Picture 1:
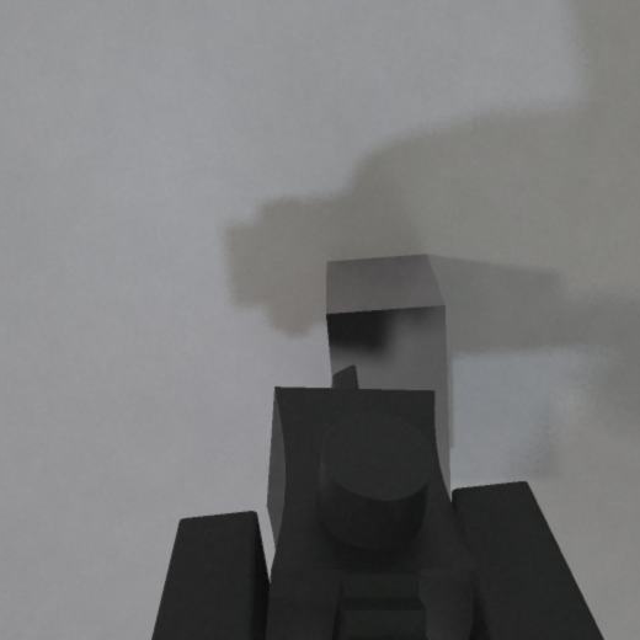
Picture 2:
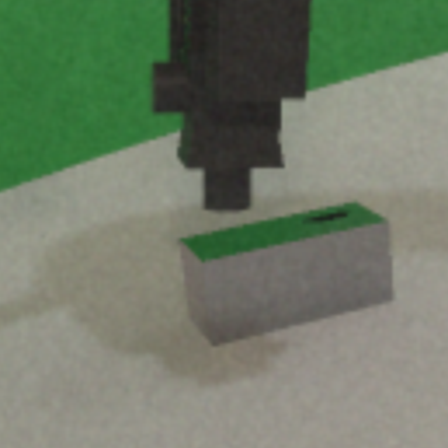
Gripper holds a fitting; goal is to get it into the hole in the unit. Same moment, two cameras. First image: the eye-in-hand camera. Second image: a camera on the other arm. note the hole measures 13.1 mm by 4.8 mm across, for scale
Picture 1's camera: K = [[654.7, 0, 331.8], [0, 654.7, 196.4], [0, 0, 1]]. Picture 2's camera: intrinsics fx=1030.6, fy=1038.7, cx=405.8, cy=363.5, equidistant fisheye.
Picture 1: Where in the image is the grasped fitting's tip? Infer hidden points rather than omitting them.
[341, 393]

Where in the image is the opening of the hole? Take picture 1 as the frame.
[406, 490]

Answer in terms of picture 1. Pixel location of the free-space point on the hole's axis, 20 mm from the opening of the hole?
[420, 585]

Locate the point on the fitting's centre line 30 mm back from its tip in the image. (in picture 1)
[361, 577]

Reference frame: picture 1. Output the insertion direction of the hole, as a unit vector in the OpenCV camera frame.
[0.00, -0.31, 0.95]

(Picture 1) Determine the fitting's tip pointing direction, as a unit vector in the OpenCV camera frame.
[-0.07, -0.43, 0.90]

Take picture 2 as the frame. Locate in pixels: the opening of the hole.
[327, 217]

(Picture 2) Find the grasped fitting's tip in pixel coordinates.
[228, 209]

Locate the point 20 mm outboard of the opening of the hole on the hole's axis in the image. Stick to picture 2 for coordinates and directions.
[322, 140]

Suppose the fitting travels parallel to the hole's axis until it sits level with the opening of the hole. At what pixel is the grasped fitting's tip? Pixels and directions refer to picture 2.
[232, 252]

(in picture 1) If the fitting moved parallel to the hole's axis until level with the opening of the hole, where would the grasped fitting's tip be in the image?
[340, 356]

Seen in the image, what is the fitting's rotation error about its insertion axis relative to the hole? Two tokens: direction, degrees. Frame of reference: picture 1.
clockwise 9

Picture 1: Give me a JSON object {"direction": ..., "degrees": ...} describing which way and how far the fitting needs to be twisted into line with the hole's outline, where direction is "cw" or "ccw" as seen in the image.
{"direction": "ccw", "degrees": 9}

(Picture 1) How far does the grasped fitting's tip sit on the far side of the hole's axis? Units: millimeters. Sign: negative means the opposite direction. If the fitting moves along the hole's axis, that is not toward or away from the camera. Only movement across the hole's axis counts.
-29

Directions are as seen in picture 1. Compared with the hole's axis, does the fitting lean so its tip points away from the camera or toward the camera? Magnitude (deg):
toward, 8°

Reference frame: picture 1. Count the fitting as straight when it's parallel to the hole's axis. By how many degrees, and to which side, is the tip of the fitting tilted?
3° to the left

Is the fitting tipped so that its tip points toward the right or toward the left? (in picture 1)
Its tip points toward the left.

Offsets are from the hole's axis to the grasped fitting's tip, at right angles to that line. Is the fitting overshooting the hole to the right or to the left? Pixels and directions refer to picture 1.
left

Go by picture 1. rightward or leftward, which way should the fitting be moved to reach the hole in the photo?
rightward
